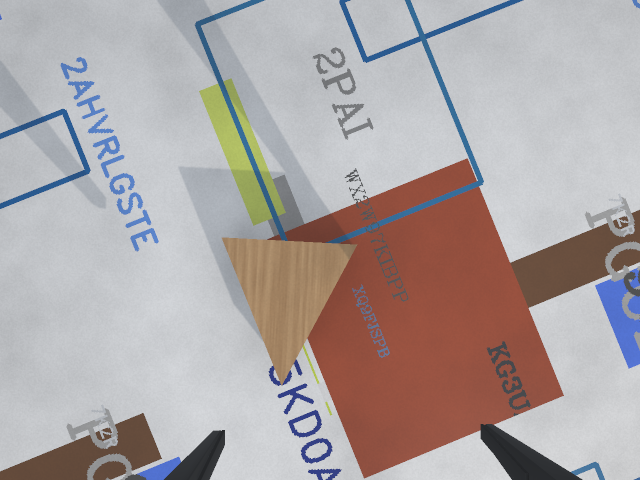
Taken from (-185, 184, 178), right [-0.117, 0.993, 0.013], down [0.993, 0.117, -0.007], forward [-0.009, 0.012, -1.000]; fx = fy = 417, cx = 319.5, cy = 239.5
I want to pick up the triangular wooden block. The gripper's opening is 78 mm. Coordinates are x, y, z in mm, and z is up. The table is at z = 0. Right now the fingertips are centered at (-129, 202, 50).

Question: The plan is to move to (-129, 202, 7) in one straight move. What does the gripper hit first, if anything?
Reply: Nothing
